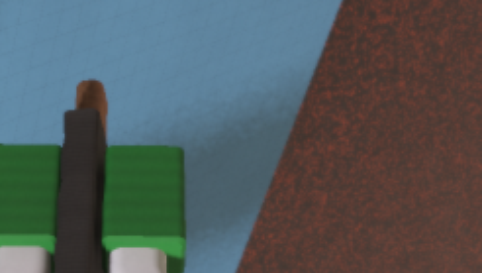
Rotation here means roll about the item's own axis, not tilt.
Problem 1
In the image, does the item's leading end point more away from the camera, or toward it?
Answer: away
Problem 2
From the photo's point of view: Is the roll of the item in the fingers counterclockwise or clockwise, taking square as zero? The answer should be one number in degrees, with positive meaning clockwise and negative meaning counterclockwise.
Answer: -8
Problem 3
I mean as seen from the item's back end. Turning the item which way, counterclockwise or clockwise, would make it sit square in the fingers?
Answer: clockwise
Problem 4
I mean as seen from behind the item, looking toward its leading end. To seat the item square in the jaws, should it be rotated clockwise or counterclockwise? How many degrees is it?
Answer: clockwise, 8°
